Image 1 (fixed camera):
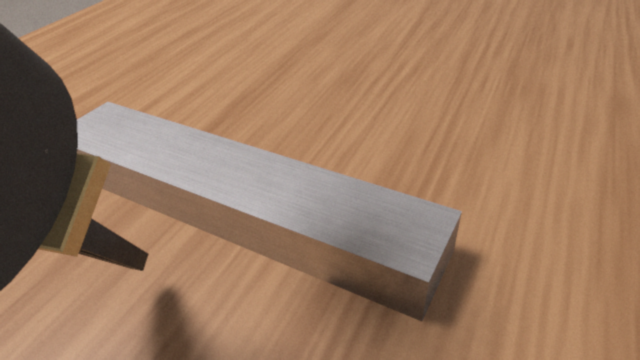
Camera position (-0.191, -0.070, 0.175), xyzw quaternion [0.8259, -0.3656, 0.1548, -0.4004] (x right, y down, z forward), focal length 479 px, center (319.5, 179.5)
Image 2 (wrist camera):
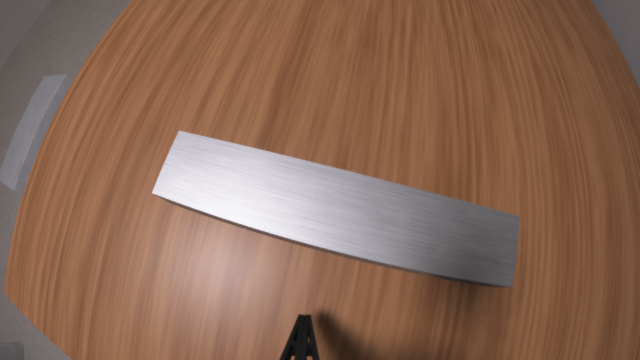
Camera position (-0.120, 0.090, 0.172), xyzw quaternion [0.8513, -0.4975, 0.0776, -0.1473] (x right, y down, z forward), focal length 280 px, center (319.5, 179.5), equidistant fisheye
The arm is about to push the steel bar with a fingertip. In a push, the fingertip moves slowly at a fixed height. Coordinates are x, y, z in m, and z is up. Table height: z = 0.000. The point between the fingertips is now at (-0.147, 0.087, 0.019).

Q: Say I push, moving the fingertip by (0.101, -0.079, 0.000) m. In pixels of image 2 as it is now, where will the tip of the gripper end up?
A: (495, 224)

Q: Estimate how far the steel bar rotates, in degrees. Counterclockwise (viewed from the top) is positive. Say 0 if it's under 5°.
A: 15
